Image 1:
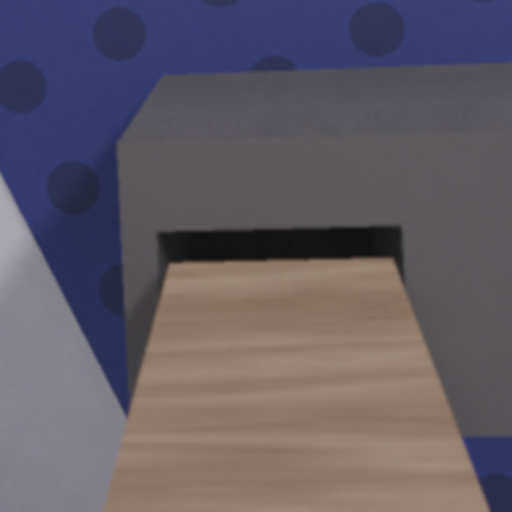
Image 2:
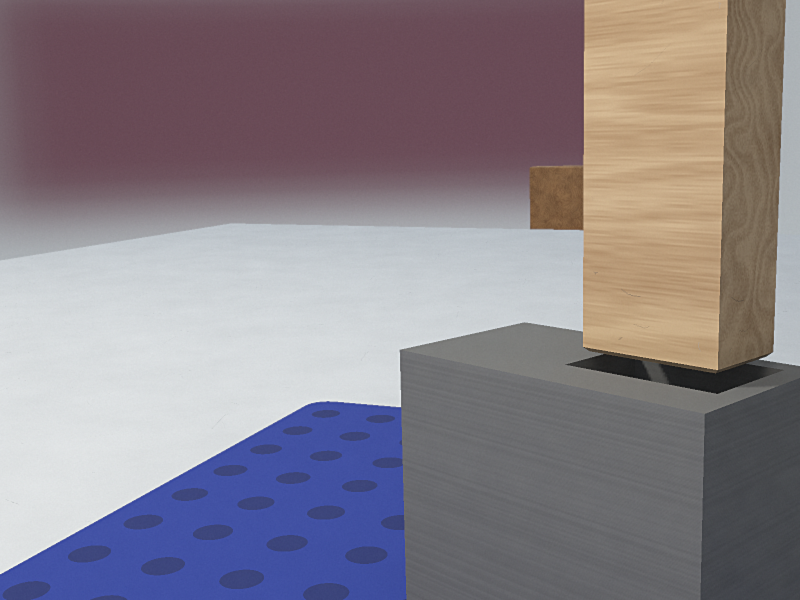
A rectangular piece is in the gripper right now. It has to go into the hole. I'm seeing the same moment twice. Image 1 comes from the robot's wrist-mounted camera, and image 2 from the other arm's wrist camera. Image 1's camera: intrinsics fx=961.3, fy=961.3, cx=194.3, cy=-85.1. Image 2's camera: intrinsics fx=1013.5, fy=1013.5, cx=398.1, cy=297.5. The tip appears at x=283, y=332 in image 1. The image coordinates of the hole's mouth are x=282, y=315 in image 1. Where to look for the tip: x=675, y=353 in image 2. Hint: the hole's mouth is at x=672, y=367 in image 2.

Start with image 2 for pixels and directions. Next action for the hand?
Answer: It's lined up and straight, so slide it straight in.
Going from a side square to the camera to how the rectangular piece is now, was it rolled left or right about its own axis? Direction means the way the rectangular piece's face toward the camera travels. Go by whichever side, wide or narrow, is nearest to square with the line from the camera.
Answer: left
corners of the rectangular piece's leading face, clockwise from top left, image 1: x=177, y=267, x=385, y=263, x=391, y=398, x=183, y=401
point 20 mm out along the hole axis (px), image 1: x=284, y=365
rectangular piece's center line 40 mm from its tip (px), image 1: x=290, y=457
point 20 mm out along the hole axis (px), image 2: x=673, y=290
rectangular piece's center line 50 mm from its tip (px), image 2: x=679, y=157
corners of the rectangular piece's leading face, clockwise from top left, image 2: x=589, y=351, x=642, y=337, x=766, y=356, x=715, y=373
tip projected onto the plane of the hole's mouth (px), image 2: x=675, y=365
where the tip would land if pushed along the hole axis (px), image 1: x=283, y=325
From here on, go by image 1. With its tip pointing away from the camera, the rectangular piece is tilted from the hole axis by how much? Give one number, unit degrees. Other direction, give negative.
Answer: 0
